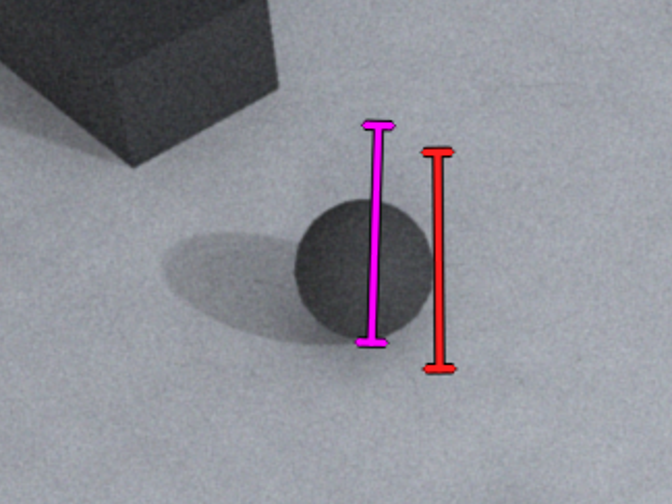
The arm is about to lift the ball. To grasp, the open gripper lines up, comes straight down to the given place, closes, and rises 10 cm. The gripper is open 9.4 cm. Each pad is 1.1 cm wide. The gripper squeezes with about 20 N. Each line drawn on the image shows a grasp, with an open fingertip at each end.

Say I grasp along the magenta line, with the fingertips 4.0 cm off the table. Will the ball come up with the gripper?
No.
